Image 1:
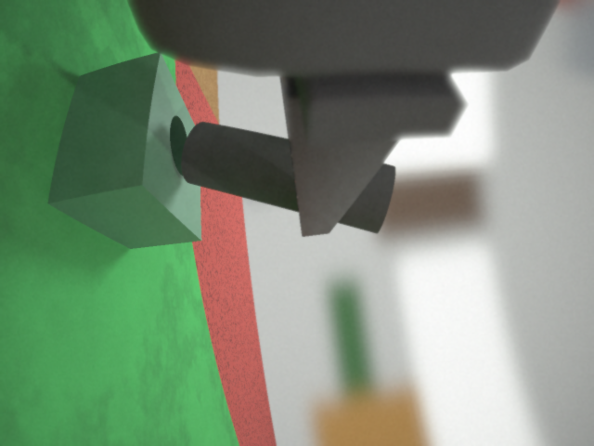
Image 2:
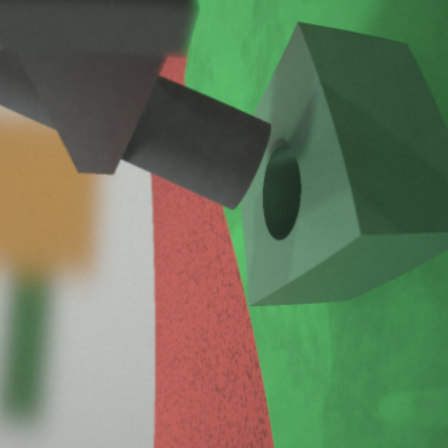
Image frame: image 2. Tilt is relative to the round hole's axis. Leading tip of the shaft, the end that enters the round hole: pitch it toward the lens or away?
Away
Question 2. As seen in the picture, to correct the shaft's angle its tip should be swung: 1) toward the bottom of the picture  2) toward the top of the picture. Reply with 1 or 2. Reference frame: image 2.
2
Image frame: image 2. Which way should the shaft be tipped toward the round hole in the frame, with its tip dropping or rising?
rising
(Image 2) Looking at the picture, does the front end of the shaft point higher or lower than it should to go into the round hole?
lower
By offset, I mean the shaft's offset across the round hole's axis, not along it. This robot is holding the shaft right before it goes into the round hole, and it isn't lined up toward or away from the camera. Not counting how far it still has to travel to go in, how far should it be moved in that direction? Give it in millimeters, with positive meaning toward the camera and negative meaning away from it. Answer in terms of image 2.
+1.3 mm
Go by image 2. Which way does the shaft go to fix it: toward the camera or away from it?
Toward the camera, 1.3 mm.
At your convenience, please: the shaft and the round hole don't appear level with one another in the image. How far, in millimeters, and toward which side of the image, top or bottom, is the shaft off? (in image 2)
Toward the top, 6.8 mm
